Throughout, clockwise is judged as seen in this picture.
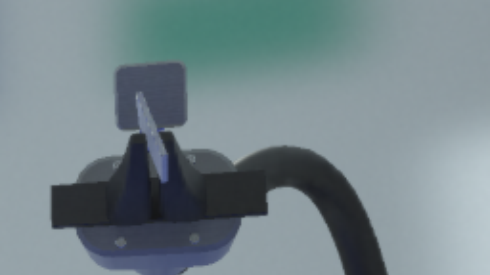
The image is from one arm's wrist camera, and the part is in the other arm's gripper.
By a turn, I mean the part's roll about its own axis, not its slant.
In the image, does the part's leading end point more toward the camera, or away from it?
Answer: toward
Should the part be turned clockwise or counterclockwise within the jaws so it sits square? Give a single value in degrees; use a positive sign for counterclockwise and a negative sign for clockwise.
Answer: -17.9
